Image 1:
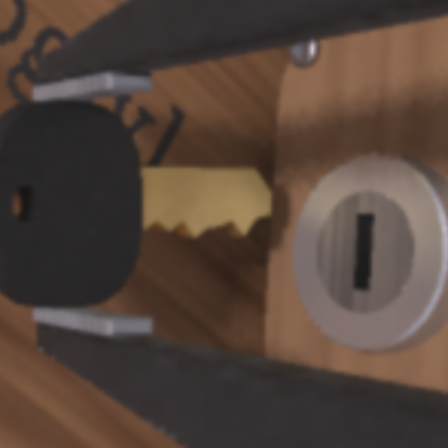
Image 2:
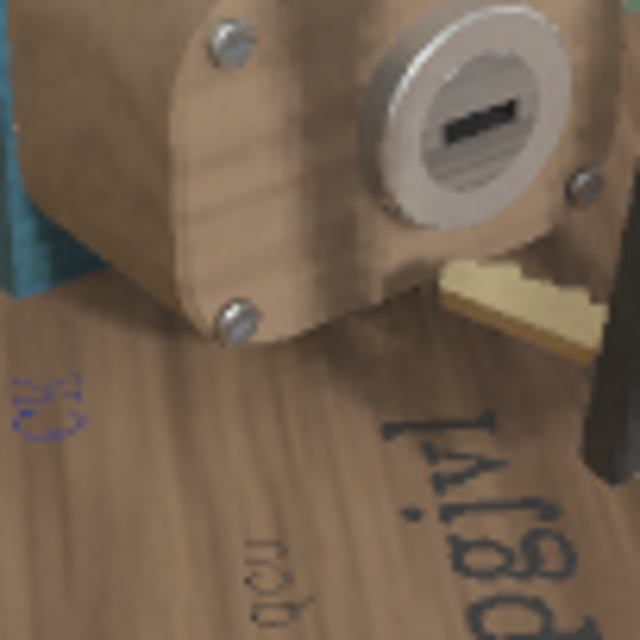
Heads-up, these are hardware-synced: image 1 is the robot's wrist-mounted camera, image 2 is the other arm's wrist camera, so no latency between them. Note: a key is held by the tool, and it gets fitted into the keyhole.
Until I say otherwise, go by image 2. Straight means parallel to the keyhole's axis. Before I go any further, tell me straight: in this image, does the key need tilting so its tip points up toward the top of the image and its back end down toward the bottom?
Yes

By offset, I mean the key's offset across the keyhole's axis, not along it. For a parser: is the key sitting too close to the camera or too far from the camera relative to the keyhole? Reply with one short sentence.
It is too far from the camera.

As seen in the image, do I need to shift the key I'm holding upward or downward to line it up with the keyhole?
upward
